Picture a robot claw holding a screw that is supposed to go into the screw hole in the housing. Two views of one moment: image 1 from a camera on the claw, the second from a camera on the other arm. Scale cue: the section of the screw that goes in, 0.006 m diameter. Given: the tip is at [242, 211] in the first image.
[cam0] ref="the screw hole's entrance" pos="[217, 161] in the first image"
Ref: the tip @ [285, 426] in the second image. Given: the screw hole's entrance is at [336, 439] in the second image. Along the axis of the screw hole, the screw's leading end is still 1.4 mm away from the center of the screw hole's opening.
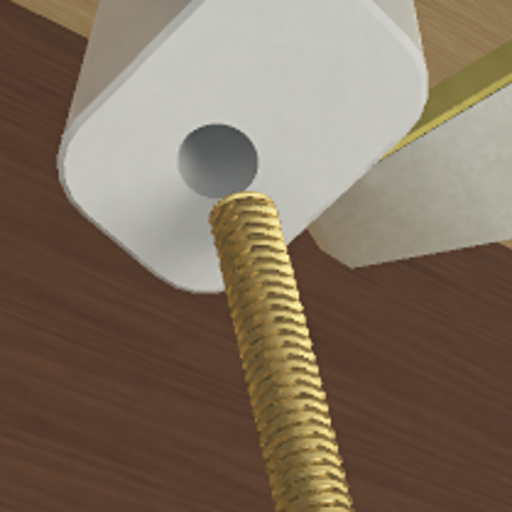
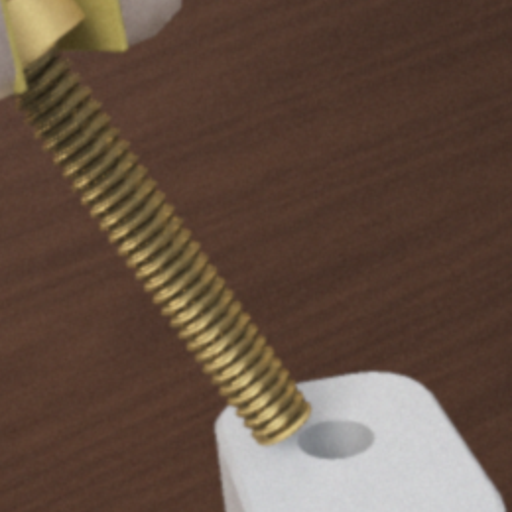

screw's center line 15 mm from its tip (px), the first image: [277, 356]
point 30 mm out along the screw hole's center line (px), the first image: [204, 337]
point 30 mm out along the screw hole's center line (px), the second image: [311, 101]
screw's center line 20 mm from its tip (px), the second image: [151, 238]
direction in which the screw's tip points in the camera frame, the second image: [0.51, 0.75, 0.43]
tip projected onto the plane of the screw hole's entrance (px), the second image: [286, 440]
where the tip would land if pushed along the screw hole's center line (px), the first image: [242, 204]
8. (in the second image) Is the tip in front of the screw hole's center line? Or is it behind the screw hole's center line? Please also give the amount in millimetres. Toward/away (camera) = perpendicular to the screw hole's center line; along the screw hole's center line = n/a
0.6 mm behind
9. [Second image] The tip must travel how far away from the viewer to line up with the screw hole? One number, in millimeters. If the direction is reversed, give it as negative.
-0.6
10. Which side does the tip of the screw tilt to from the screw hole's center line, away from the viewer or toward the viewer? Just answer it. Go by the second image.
toward
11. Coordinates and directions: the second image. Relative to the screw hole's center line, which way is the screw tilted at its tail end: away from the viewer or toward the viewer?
away
